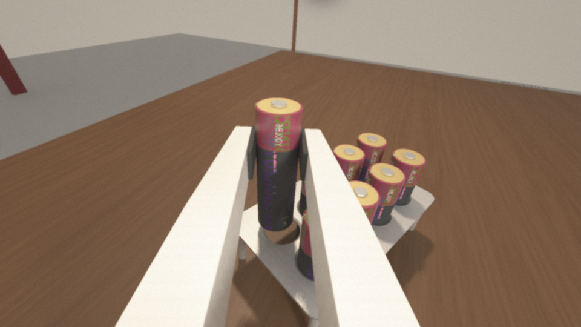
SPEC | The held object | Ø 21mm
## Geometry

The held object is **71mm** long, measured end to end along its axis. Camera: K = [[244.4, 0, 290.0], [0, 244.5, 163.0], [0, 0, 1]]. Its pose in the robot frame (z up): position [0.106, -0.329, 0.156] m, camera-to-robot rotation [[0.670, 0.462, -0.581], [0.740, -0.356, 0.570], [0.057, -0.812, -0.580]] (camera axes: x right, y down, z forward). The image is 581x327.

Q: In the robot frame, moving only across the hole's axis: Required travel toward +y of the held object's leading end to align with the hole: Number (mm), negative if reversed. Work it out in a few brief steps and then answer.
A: Move to the right ≈ 4.6 mm, along [0.67, 0.74, 0.00]
Move away from the viewer ≈ -1.0 mm, along [-0.74, 0.67, 0.00]
y: 4.6 × 0.74 + -1.0 × 0.67 = 2.7 mm
Answer: 2.7

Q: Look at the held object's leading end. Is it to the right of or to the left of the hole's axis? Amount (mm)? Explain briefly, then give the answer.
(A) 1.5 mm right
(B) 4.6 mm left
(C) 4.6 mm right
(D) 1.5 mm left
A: Bottom at [275, 218], hole at [282, 228]
Gap along the axis ≈ 8.0 mm
Pushed straight in, it lands at [275, 227]
Its miss has a component of 7.5 px to the left
Scale that way ≈ 1.63 px/mm
Offset = 7.5 / 1.63 = 4.6 mm
Answer: B

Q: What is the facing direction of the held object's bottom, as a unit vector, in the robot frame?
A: [0.02, -0.02, -1.00]

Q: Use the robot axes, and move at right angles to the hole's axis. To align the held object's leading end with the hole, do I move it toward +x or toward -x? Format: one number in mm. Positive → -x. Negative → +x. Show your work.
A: Move to the right ≈ 4.6 mm, along [0.67, 0.74, 0.00]
Move away from the viewer ≈ -1.0 mm, along [-0.74, 0.67, 0.00]
x: 4.6 × 0.67 + -1.0 × -0.74 = 3.8 mm
Answer: -3.8

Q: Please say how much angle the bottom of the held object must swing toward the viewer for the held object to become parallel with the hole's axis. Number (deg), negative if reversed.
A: -2

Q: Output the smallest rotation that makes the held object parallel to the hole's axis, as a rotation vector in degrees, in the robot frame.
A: [1, 1, 0]

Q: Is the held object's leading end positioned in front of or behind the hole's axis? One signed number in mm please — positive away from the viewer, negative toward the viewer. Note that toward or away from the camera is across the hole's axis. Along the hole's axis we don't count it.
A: 1.0

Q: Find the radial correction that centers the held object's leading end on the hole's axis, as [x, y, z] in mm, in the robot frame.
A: [3.9, 2.8, 0.0]

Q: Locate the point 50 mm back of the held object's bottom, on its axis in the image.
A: [277, 145]

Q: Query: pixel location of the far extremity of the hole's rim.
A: [283, 215]

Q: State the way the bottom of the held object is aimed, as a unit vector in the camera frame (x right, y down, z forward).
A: [-0.06, 0.83, 0.56]
